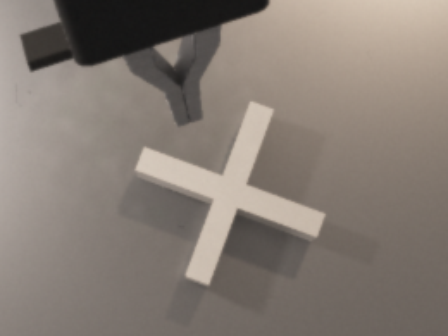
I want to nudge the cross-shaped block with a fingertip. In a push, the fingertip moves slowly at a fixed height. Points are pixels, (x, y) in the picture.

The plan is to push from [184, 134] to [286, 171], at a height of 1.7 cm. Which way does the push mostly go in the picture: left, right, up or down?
right

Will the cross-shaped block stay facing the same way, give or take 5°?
No.
